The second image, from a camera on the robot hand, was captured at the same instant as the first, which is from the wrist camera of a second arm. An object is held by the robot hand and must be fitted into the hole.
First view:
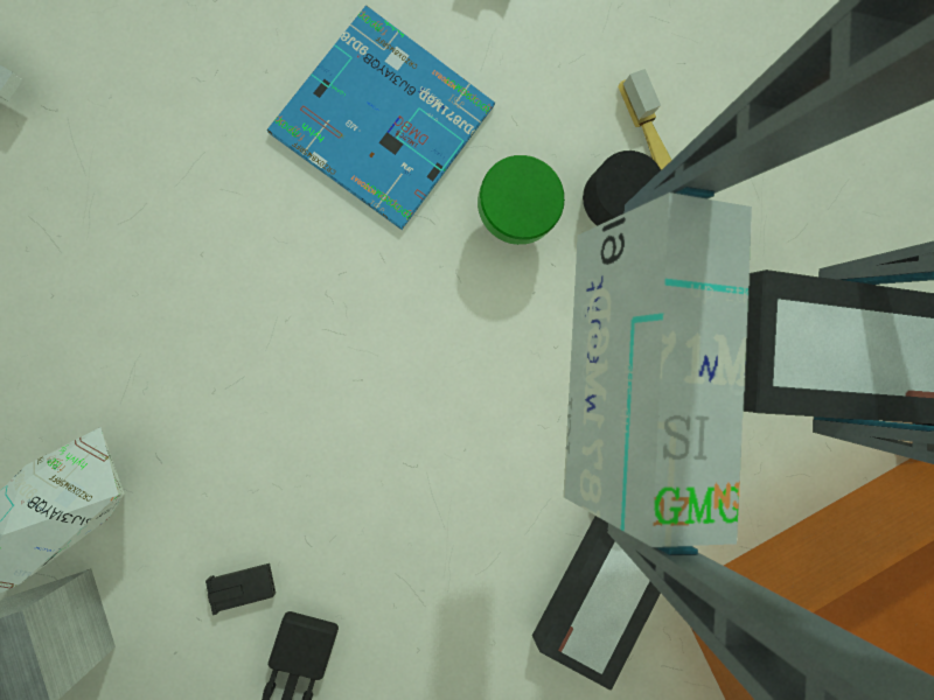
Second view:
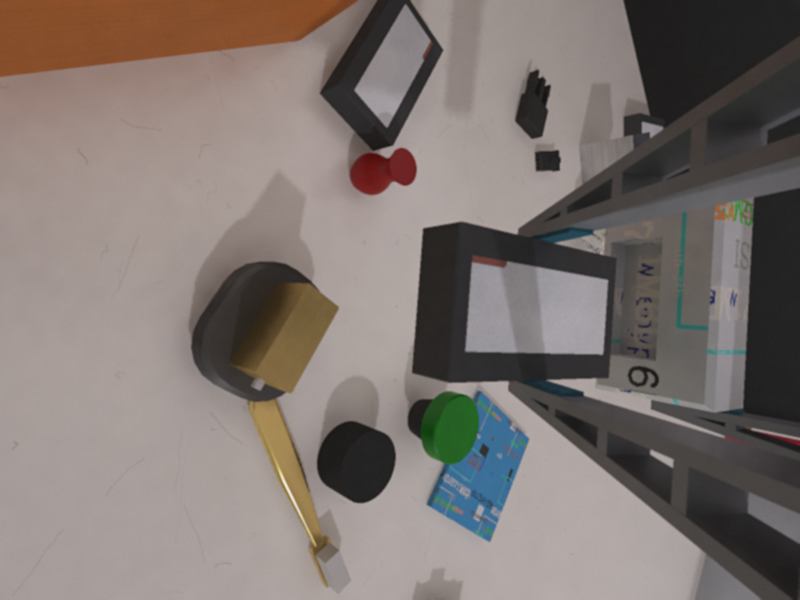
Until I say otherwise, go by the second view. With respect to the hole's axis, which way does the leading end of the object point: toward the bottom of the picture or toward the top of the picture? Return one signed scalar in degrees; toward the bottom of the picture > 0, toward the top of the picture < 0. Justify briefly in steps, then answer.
Leading end at [592, 316]
50 mm back along its center line: [492, 306]
If it were straight, that would be at [489, 308]
The difference has a component of 2.5 px toward the top of the picture
At about 3.41 px/mm, that's 2.5 / 3.41 = 0.7 mm
Its tail end leans asin(0.7 / 50) = 1° that way, so its leading end points toward the bottom of the picture
So: 1
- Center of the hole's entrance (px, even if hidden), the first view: [672, 364]
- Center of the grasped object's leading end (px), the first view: [739, 341]
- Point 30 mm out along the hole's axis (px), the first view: [758, 370]
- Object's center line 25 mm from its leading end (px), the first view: [808, 348]
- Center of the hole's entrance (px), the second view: [632, 298]
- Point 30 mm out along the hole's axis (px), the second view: [583, 292]
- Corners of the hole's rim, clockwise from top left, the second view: [610, 241], [662, 236], [655, 361], [604, 354]
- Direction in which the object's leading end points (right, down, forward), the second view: [0.82, 0.08, 0.57]
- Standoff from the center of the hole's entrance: 23.4 mm
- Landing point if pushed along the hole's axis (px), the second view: [629, 319]
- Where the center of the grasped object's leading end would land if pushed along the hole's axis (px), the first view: [672, 336]
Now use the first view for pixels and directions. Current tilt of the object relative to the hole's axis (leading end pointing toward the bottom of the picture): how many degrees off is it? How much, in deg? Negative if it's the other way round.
-1
